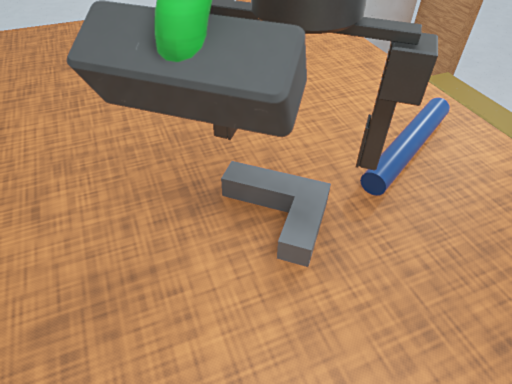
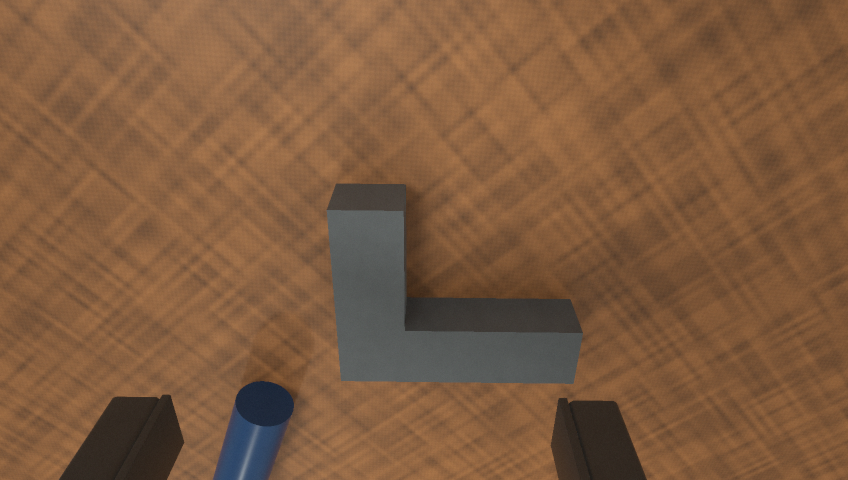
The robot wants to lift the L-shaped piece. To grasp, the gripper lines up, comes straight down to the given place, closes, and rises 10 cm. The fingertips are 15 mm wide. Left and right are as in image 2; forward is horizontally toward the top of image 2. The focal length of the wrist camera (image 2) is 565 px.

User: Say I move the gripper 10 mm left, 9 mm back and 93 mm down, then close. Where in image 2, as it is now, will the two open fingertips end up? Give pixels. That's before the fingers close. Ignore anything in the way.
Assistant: (253, 245) and (477, 247)

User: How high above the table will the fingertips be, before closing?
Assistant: 31 mm

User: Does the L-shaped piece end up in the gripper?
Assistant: No
